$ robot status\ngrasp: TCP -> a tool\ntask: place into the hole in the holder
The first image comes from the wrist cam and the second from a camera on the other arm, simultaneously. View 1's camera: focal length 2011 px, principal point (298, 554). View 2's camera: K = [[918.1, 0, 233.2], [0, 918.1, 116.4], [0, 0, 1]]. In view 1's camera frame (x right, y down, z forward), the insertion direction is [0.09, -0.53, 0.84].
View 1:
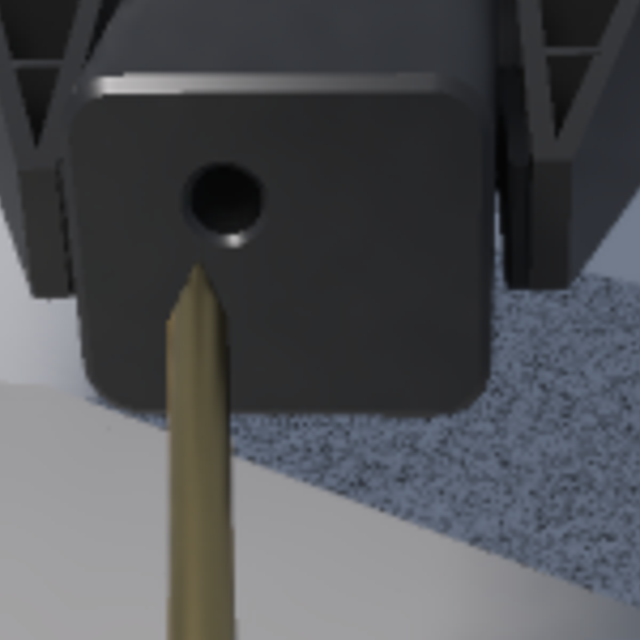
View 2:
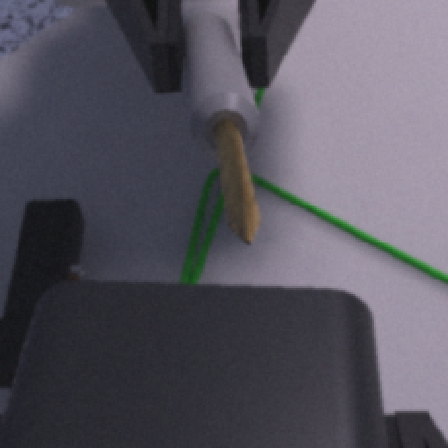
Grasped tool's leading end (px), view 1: (198, 265)
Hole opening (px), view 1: (225, 204)
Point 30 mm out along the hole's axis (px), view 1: (164, 396)
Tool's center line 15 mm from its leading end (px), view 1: (199, 422)
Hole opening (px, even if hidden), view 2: (244, 348)
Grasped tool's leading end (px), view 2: (248, 243)
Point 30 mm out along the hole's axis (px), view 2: (252, 163)
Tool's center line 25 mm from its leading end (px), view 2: (232, 161)
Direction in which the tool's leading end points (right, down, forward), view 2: [0.07, 0.31, -0.95]
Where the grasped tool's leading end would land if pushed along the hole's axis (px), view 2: (244, 339)
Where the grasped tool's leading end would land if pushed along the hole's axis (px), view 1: (223, 187)

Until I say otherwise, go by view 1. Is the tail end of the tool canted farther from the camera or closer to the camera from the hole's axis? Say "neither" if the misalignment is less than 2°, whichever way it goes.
Farther

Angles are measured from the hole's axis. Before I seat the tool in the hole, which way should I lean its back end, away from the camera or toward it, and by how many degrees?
Toward the camera, by 13 degrees.

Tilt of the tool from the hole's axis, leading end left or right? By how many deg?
12° left

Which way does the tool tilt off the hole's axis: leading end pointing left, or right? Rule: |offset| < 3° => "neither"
Left

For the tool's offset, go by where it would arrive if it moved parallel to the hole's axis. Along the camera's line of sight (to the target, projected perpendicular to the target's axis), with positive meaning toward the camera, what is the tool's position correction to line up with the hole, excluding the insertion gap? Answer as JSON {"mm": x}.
{"mm": -1.3}

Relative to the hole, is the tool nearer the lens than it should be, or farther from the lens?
Nearer
